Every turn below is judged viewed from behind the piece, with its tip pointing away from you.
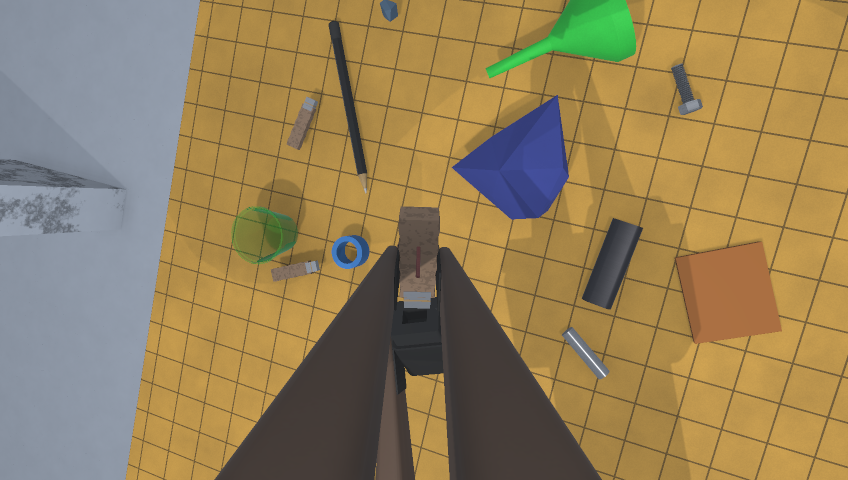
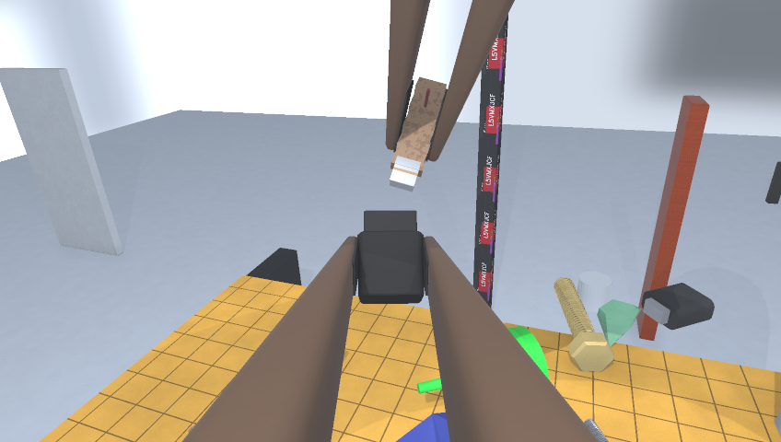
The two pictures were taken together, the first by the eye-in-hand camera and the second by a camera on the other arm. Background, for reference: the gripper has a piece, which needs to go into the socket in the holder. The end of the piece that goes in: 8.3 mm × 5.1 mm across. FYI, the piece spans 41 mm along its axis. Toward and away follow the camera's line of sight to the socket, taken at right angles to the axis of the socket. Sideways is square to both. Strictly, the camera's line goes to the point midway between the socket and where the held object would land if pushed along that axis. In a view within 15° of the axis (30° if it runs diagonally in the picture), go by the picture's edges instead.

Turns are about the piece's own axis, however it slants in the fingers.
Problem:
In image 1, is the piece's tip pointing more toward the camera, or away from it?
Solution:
Away
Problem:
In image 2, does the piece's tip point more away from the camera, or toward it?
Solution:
Toward
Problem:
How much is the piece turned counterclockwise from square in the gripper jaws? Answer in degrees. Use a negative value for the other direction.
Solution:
0
